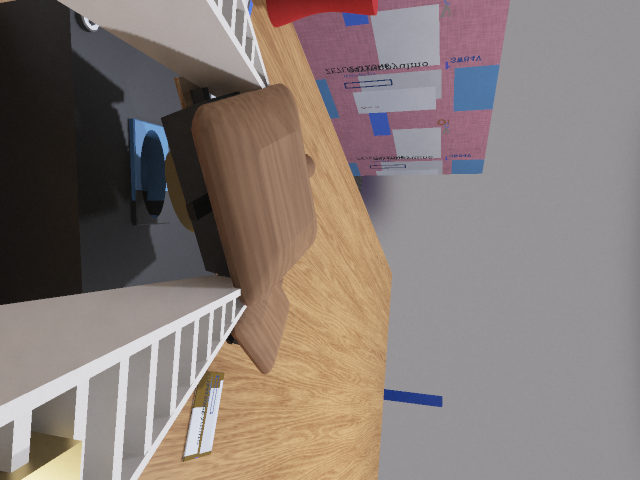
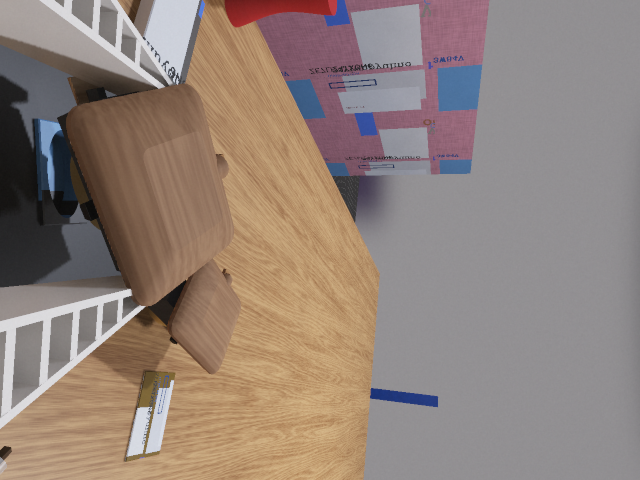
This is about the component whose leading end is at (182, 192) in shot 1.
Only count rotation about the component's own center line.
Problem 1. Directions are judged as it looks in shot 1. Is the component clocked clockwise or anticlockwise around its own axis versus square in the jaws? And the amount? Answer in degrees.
Anticlockwise, 26°
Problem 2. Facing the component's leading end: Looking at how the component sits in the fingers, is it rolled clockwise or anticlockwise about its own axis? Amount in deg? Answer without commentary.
Clockwise, 26°
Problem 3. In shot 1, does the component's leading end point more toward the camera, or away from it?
Away
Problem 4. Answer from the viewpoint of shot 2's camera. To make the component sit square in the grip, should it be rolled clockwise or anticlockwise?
Clockwise
